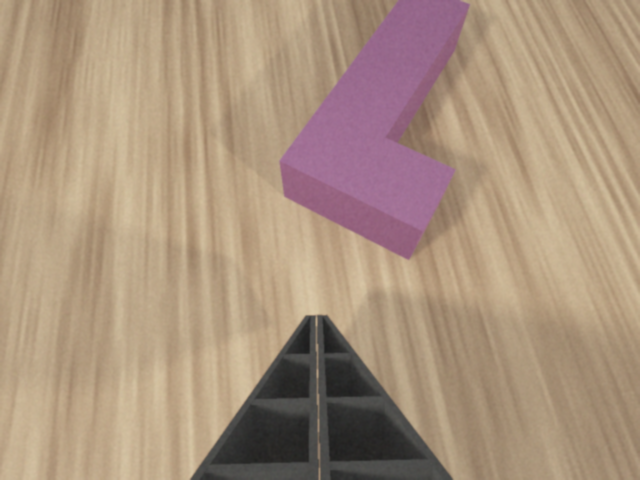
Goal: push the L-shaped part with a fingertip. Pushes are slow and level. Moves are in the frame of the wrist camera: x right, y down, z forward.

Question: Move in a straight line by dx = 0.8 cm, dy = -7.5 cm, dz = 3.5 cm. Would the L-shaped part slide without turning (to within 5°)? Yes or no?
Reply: No
